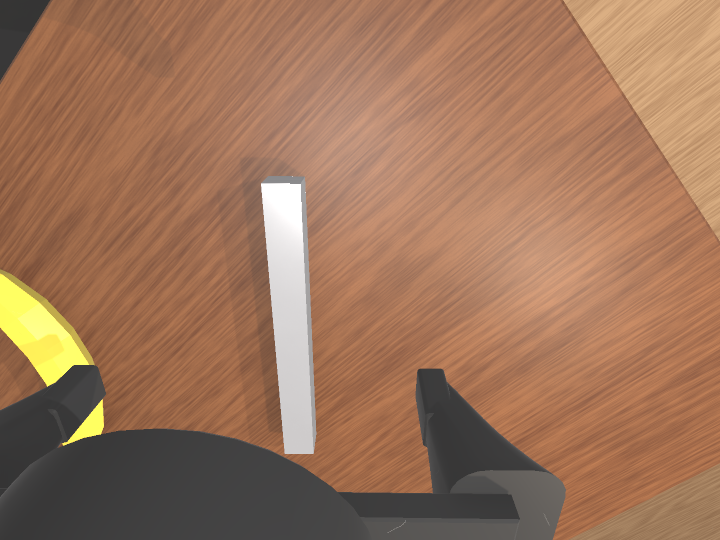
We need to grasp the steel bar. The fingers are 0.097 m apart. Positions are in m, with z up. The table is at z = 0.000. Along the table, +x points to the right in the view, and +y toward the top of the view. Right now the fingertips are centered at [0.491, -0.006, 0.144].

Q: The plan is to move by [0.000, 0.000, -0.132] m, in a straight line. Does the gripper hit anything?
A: No

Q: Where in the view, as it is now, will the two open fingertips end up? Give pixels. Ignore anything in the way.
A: [229, 235] and [391, 236]

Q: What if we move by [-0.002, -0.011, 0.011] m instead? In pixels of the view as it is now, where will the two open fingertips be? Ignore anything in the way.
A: [84, 433] and [410, 437]
